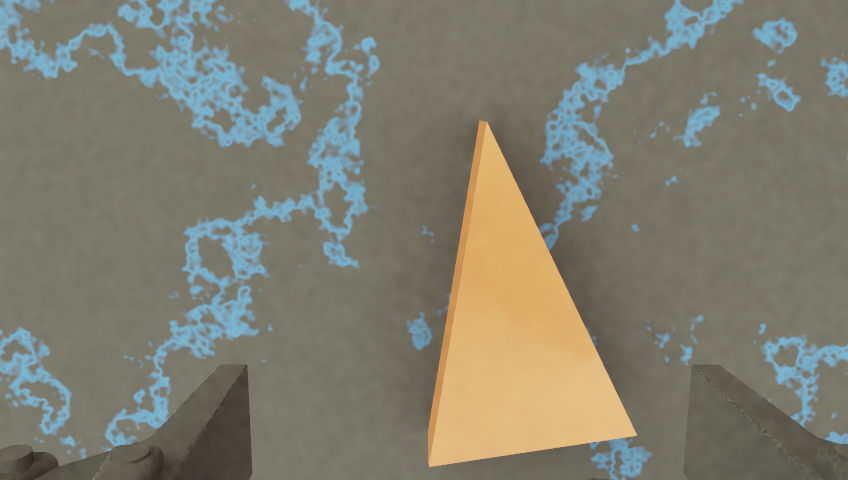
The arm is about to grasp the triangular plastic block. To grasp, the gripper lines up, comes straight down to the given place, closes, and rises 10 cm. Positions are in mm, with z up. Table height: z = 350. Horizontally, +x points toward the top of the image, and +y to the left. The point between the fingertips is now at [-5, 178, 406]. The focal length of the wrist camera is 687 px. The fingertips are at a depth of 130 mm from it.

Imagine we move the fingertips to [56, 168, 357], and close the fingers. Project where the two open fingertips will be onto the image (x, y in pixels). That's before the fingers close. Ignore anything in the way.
[327, 94] and [668, 95]

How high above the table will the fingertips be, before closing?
7 mm

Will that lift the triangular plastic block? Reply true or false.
true

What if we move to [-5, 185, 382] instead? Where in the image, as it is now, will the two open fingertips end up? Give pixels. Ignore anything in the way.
[244, 373] and [616, 373]
